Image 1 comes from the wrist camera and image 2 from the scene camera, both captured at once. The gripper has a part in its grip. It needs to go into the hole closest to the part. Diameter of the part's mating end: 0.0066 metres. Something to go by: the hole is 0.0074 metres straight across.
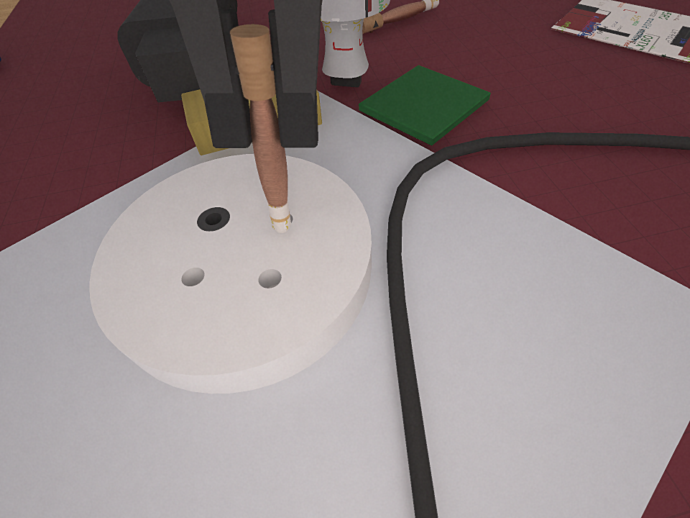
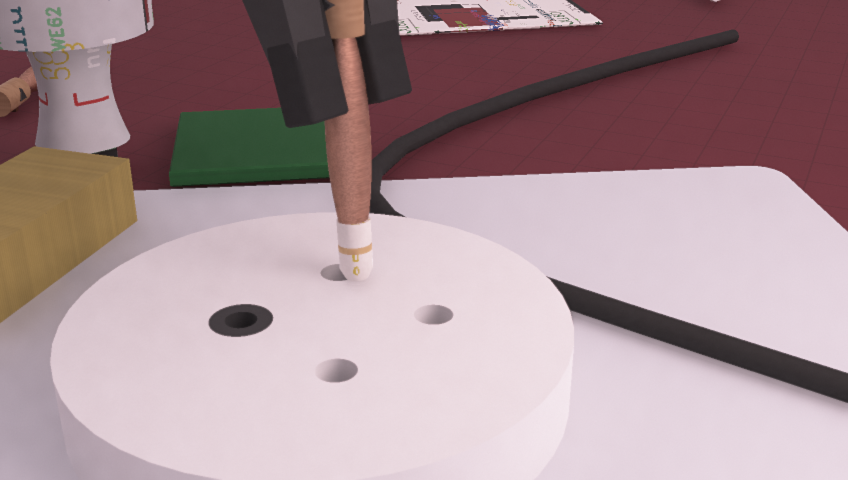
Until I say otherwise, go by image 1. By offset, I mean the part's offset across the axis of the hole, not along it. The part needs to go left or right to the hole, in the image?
Right
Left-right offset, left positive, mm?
0.9 mm
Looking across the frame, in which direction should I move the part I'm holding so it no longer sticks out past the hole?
To the right.
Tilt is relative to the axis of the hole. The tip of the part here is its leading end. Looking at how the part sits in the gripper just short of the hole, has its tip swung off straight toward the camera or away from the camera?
Its tip has swung 3.9° toward the camera.
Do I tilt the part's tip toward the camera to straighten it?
No.
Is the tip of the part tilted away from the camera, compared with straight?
No
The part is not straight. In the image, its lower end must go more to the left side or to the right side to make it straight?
right
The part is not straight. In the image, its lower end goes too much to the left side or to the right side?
left
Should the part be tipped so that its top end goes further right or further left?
left
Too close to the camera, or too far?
Too close.
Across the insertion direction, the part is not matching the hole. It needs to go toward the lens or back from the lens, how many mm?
Back from the lens, 4.4 mm.
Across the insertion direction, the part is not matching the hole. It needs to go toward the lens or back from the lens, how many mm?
Back from the lens, 4.4 mm.
